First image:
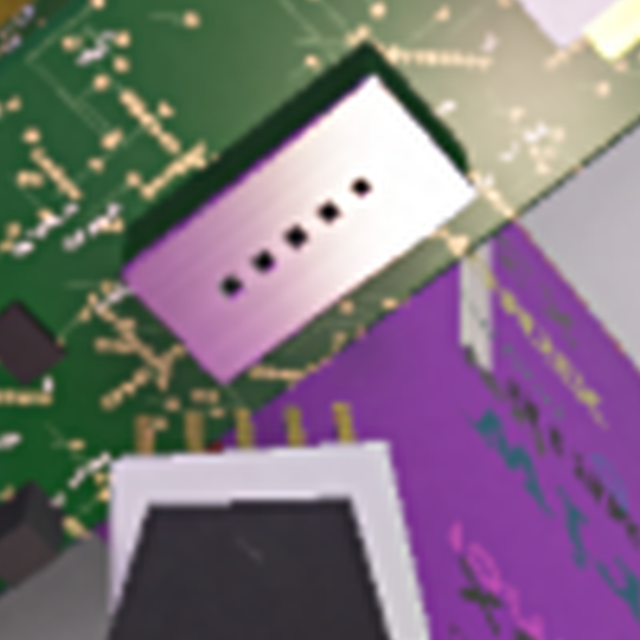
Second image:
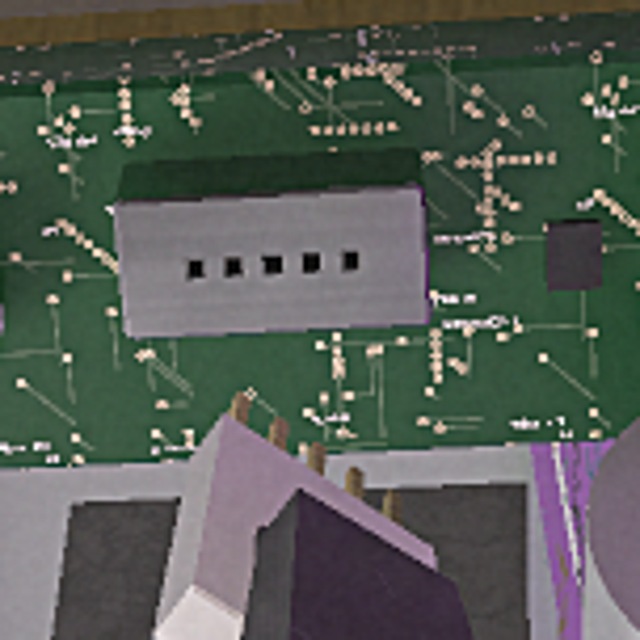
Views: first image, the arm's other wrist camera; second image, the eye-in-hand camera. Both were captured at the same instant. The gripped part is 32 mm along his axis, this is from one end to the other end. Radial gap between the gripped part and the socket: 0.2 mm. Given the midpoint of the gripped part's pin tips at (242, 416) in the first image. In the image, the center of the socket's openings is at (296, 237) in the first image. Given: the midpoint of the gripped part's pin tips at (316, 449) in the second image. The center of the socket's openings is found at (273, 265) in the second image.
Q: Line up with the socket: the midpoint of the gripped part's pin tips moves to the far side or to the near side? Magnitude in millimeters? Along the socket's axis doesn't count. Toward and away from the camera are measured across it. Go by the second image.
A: 2.0 mm to the near side

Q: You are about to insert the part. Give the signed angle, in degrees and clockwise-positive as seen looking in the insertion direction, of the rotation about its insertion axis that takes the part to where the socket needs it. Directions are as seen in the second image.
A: -38°

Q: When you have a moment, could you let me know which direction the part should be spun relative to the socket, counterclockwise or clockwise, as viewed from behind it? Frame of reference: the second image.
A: Counterclockwise

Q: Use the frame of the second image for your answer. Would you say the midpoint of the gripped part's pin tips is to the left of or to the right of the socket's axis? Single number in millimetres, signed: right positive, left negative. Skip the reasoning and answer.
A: 3.8

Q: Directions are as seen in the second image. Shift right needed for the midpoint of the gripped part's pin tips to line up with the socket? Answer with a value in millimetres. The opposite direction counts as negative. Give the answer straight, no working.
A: -3.8
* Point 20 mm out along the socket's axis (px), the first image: (300, 349)
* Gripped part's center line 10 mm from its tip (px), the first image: (251, 490)
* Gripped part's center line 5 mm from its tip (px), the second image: (314, 480)
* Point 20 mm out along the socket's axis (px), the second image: (269, 369)
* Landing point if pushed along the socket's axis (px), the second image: (315, 286)
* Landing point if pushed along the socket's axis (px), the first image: (244, 244)
